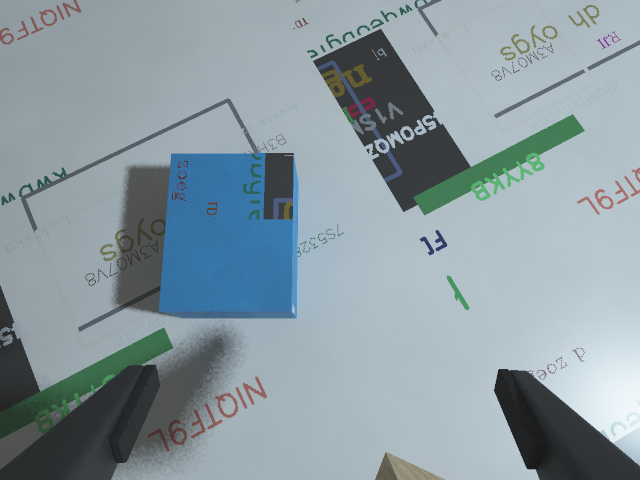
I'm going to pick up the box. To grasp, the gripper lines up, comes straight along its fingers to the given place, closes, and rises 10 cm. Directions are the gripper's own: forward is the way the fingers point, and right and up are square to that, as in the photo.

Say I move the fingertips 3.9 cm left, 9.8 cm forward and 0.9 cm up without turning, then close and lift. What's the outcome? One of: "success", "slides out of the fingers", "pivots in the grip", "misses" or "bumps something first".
success
